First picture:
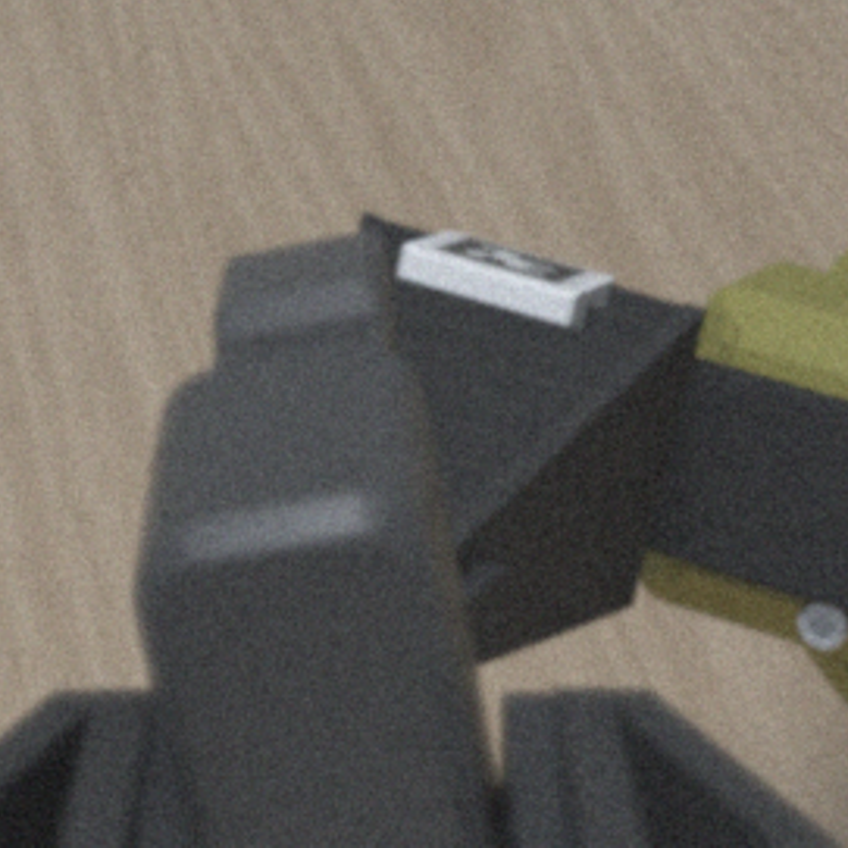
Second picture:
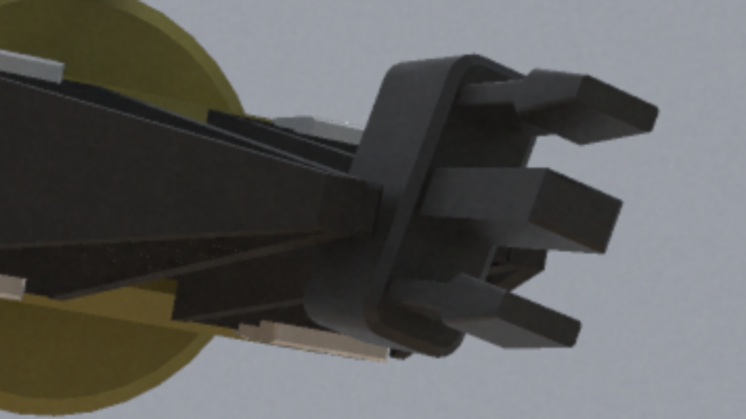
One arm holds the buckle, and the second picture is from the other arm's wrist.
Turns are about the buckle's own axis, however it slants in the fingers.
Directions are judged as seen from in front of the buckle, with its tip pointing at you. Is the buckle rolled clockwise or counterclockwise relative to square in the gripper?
clockwise
